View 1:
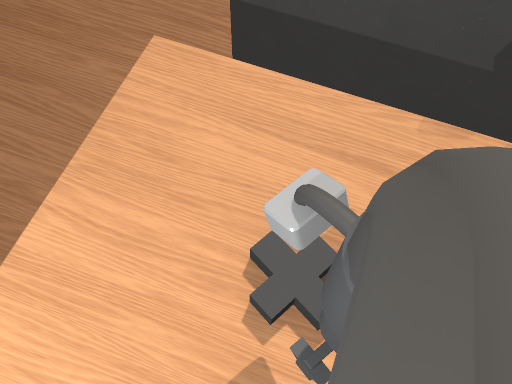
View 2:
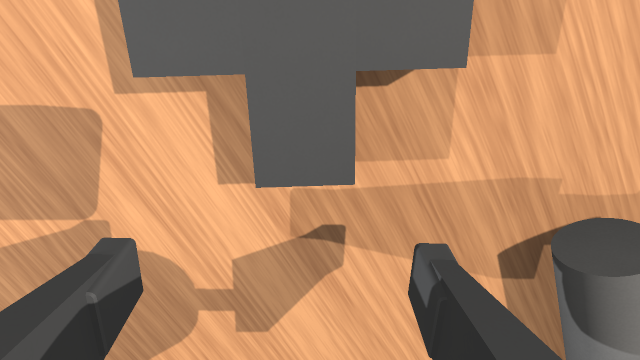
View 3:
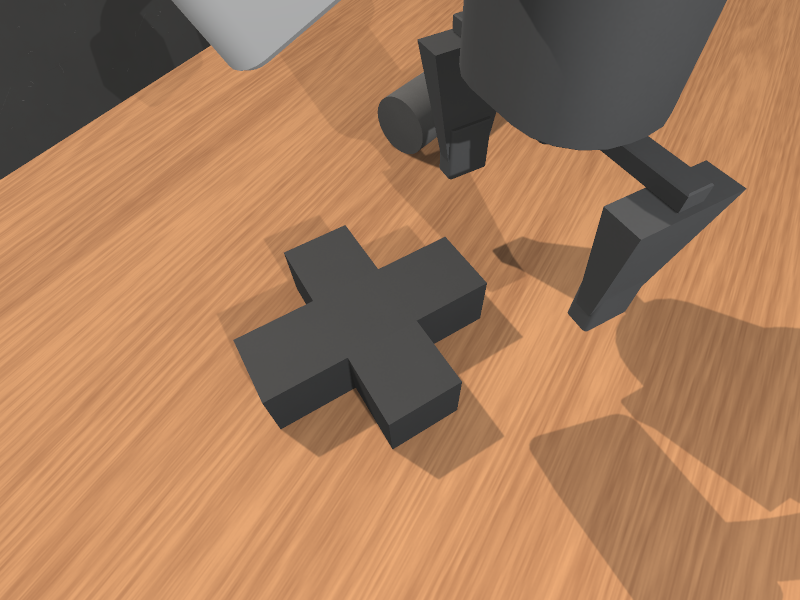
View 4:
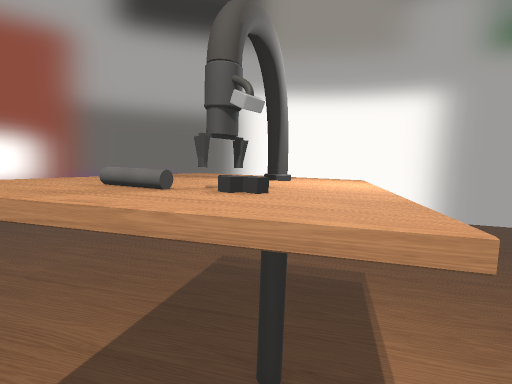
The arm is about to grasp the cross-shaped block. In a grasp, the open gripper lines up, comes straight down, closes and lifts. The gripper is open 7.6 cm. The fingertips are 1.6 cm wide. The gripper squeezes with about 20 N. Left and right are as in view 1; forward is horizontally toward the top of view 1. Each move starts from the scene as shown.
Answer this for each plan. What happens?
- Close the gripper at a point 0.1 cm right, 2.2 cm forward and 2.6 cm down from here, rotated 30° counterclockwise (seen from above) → It slips out as the fingers close.
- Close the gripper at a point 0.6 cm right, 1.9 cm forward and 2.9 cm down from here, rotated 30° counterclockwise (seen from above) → It slips out as the fingers close.
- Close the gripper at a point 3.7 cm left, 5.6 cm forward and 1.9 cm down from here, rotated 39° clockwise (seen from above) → It's held firmly, and lifts cleanly.
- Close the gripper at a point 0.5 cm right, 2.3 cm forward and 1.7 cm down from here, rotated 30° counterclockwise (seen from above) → A finger catches its edge, and pushes it aside.
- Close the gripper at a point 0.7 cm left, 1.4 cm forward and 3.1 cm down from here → It's held firmly, and lifts cleanly.
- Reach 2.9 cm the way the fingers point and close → The fingers miss it, and close on air.
